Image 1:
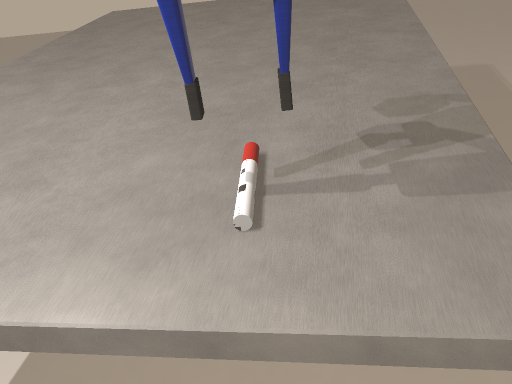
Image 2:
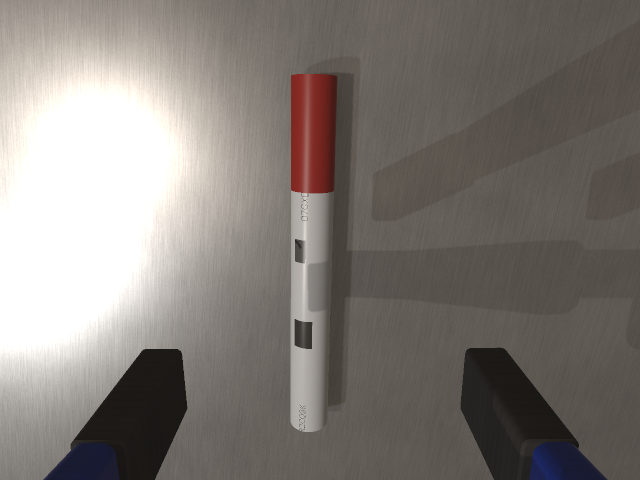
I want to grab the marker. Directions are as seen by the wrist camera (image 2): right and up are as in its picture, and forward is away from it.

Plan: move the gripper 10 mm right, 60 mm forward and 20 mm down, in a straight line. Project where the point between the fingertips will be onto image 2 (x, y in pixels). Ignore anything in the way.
(349, 382)

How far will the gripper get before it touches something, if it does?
All the way
